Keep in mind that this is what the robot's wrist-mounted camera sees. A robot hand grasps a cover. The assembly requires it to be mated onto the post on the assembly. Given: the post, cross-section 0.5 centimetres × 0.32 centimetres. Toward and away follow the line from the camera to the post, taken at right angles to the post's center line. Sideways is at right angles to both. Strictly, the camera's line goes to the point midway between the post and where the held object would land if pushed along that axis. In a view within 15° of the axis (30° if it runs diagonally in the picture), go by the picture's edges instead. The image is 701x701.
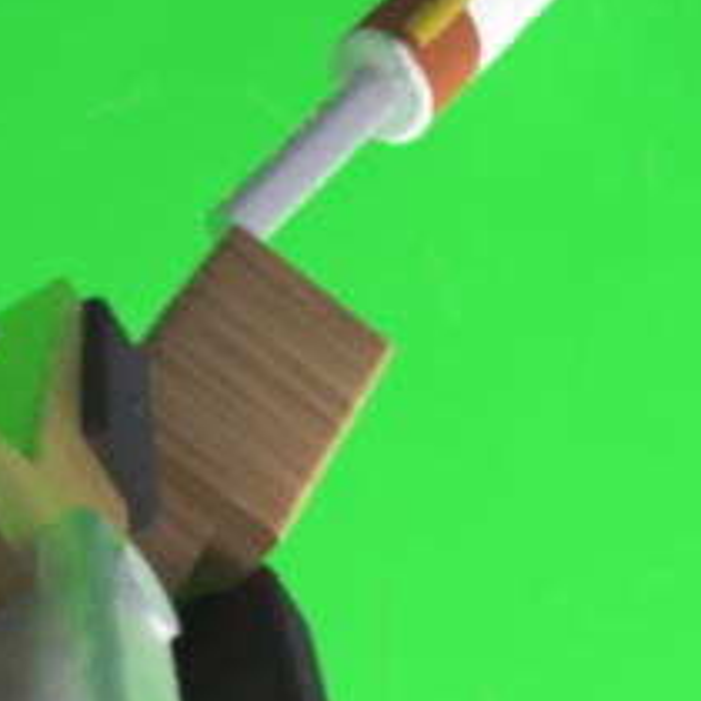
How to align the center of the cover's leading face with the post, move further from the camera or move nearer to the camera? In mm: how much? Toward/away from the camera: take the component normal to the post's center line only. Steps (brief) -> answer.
Leading end at x=273, y=330, post at x=226, y=236
Gap along the axis ≈ 10.9 mm
Pushed straight on, it lands at x=339, y=260
Its miss has a component of 63.3 px nearer to the camera
Scale that way ≈ 8.95 px/mm
Offset = 63.3 / 8.95 = 7.1 mm
=> further, 7.1 mm

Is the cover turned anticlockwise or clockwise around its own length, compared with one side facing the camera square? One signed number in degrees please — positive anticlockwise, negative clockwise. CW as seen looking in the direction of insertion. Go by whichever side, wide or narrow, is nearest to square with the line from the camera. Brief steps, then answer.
Across its leading end, its midline runs from x=194, y=269 to x=351, y=392
Square to the camera, that would run from x=189, y=276 to x=357, y=385
So it's rolled about 7° clockwise
=> -7

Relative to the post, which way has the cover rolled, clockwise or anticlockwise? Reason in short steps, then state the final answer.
Across its leading end, its midline runs from x=194, y=269 to x=351, y=392
Matched to the post, that would run from x=218, y=251 to x=326, y=406
So it's rolled about 22° anticlockwise
=> anticlockwise

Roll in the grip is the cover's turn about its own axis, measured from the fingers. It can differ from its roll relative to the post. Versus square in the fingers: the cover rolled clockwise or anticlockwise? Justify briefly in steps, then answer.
Across its leading end, its midline runs from x=194, y=269 to x=351, y=392
Square in the fingers, that would run from x=218, y=251 to x=326, y=407
So it's rolled about 23° anticlockwise
=> anticlockwise

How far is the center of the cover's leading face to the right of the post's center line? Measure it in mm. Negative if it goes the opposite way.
8.0

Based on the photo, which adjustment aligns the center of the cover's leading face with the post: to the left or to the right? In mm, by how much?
left, 8.0 mm
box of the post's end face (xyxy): [204, 210, 248, 262]
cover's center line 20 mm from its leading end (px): x=166, y=493
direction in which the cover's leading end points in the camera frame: [0.44, -0.66, 0.61]
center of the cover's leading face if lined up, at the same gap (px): x=157, y=303
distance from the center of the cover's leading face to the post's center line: 10.7 mm
